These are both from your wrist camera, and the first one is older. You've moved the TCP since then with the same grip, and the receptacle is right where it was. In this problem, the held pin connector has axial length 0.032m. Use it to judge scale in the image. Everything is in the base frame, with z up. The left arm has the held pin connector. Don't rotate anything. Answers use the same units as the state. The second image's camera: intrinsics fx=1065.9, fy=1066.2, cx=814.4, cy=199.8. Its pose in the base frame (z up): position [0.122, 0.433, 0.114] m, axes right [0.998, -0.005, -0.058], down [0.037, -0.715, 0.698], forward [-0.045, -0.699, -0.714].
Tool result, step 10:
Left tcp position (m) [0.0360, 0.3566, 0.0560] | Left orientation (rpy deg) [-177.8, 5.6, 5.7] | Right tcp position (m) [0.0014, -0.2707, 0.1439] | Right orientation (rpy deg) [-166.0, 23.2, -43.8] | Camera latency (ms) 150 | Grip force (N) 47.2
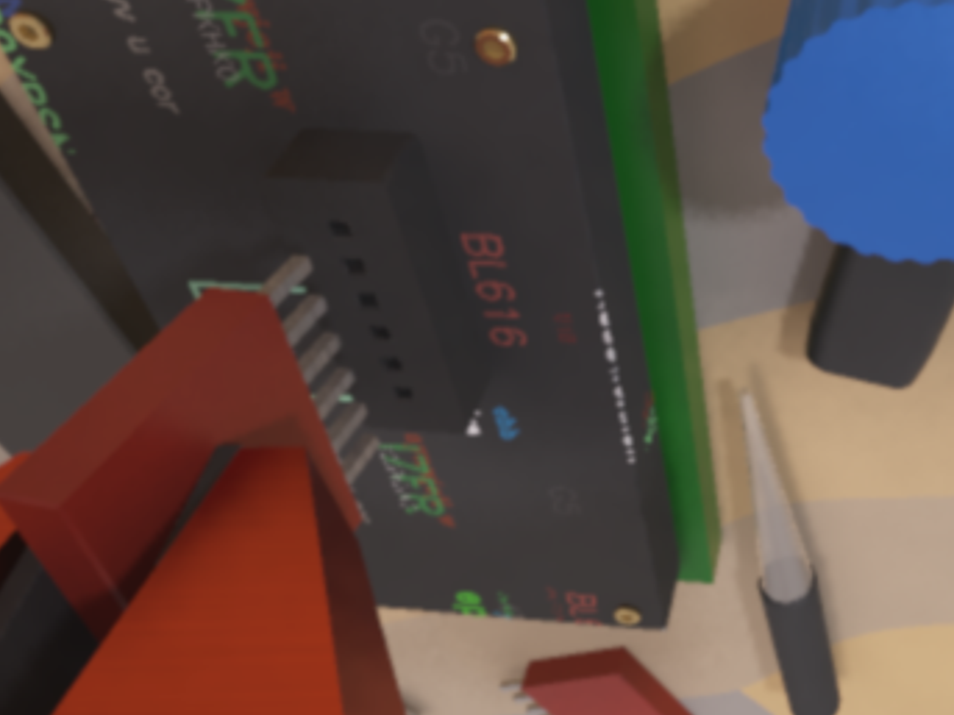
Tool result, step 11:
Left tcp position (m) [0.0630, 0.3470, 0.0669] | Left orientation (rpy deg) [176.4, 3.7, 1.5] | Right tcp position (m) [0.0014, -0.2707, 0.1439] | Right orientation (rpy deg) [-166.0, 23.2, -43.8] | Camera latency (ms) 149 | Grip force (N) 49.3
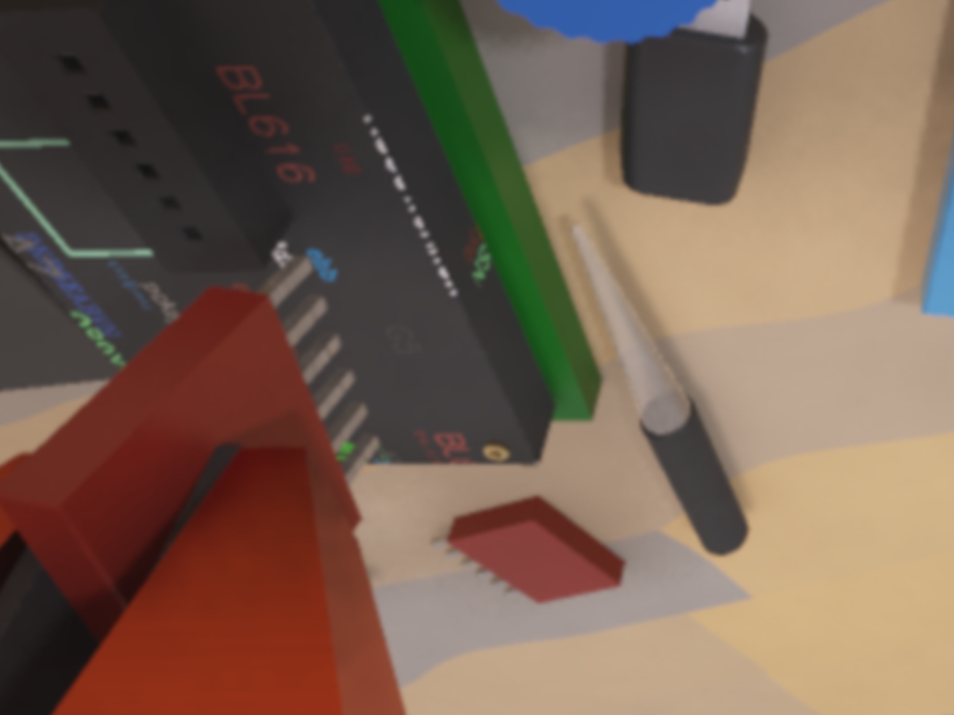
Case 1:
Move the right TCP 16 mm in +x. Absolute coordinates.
[0.0174, -0.2707, 0.1439]
